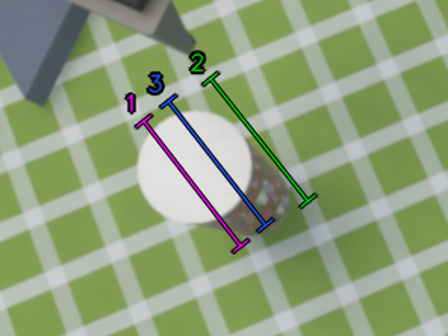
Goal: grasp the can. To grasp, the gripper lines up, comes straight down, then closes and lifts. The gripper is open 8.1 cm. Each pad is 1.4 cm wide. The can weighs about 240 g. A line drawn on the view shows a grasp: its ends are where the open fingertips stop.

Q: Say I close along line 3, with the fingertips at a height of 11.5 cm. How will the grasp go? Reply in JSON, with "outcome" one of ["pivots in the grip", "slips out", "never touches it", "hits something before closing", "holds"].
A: {"outcome": "holds"}
